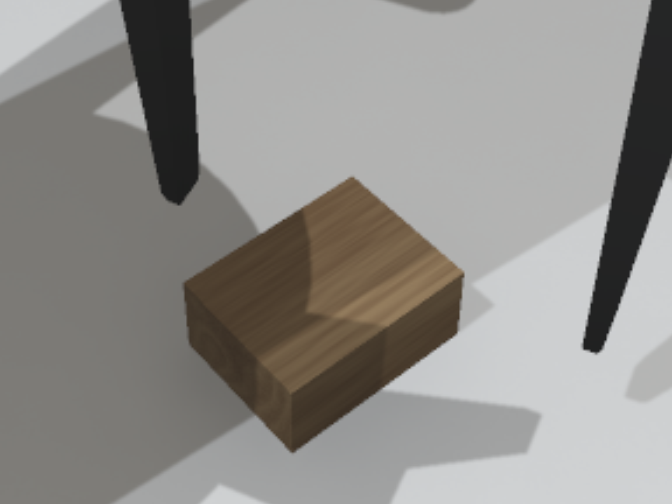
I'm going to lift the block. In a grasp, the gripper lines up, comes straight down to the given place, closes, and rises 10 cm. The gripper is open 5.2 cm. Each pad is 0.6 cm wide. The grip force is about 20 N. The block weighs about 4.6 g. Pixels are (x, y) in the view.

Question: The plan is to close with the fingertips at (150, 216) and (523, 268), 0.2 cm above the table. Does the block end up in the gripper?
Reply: No.
